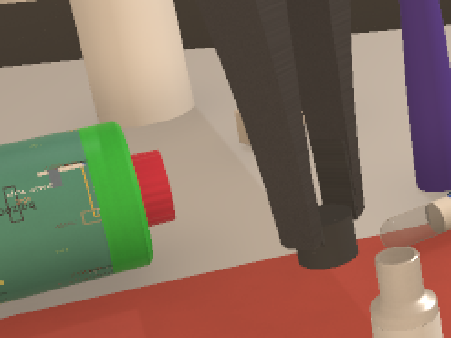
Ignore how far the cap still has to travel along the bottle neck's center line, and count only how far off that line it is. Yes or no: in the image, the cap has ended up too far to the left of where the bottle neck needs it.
Yes
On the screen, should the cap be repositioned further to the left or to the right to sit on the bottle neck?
It should be repositioned further to the right.
